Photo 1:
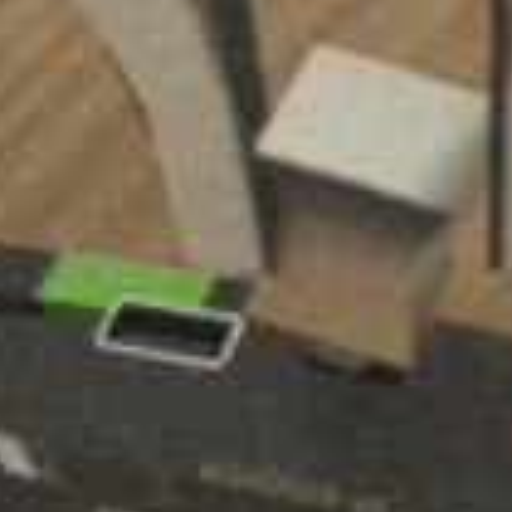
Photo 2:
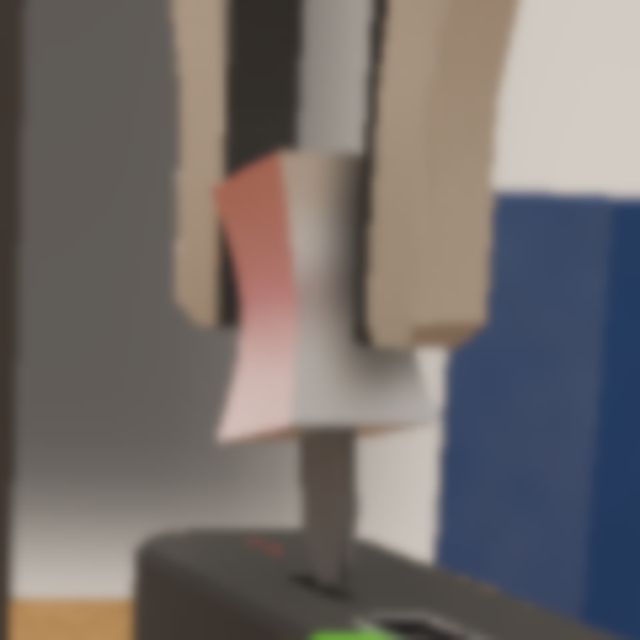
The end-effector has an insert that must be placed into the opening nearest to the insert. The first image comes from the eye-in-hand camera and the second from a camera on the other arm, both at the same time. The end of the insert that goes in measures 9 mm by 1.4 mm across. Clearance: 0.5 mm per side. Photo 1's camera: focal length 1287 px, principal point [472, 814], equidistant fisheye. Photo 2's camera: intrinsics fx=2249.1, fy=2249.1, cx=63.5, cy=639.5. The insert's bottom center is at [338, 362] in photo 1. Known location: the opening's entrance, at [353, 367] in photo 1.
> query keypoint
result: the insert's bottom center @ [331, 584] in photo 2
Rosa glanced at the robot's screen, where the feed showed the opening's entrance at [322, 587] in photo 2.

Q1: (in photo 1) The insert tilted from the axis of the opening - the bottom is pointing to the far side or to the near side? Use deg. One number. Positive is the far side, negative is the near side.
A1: 5

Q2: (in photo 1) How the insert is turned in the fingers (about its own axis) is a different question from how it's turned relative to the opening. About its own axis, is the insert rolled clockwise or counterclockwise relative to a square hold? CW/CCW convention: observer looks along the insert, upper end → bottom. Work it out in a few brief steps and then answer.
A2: Across its bottom, its midline runs from [318, 355] to [358, 368]
Square in the fingers, that would run from [316, 360] to [359, 364]
So it's rolled about 17° clockwise
Answer: Clockwise

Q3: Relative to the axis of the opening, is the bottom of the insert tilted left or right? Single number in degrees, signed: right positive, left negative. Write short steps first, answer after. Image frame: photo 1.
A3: Bottom at [338, 362]
30 mm back along its center line: [380, 143]
If it were straight, that would be at [303, 127]
The difference has a component of 73.8 px right
At about 13.64 px/mm, that's 73.8 / 13.64 = 5.4 mm
Its upper end leans asin(5.4 / 30) = 10° that way, so its bottom points left
Answer: -10
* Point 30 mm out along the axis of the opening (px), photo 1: [323, 134]
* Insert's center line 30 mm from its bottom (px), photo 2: [319, 200]
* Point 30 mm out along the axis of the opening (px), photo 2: [342, 200]
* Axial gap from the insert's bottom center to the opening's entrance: 0.5 mm
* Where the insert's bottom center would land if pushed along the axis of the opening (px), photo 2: [331, 590]
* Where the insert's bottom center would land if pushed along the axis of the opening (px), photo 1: [338, 365]

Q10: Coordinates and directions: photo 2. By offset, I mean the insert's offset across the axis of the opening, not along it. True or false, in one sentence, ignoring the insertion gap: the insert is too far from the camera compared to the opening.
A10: False, it is not too far from the camera.
